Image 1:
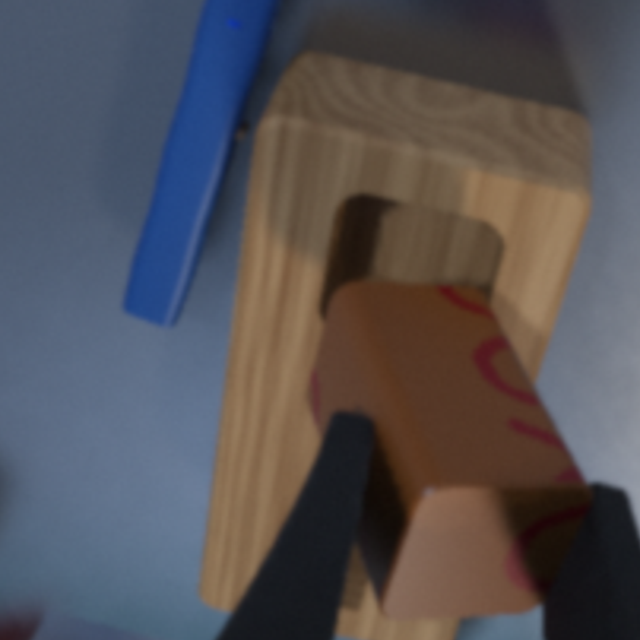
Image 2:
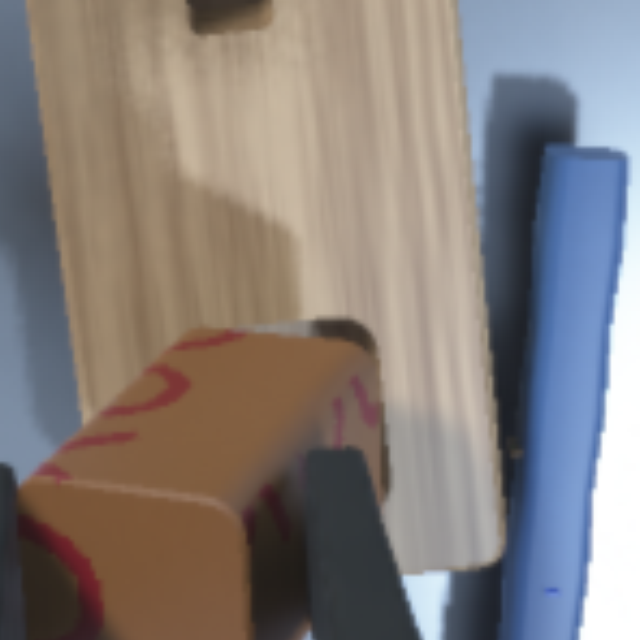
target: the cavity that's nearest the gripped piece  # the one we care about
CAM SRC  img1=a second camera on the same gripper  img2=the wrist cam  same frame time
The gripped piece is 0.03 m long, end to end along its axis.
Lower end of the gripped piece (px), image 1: (394, 349)
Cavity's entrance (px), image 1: (409, 279)
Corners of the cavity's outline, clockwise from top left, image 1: (339, 186), (511, 226), (473, 364), (314, 328)
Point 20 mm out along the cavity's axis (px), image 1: (385, 388)
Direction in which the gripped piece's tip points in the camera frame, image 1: [-0.28, -0.65, 0.71]
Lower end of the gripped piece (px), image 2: (279, 431)
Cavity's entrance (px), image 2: (277, 426)
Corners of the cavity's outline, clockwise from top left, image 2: (158, 336), (374, 312), (395, 514), (183, 536)
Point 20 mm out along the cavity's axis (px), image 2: (294, 522)
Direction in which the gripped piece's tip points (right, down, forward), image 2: [0.42, -0.24, 0.87]
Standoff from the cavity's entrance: 9.0 mm
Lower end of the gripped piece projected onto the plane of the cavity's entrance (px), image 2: (272, 392)
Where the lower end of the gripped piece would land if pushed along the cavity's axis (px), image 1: (405, 302)
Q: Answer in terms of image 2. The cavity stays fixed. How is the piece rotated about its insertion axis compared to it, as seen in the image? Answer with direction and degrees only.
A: clockwise 4 degrees
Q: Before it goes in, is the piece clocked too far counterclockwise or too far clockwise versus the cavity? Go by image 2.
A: clockwise
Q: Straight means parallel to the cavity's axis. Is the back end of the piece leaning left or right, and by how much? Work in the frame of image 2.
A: Left, 23°
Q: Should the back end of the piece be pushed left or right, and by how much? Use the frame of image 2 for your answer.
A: Right, 23°
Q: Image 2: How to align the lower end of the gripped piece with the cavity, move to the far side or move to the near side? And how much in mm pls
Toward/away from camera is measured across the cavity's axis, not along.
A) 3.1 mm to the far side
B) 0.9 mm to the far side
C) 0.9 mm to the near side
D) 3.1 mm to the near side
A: A
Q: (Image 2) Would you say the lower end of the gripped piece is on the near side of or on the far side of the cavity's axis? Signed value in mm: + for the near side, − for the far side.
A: 3.1
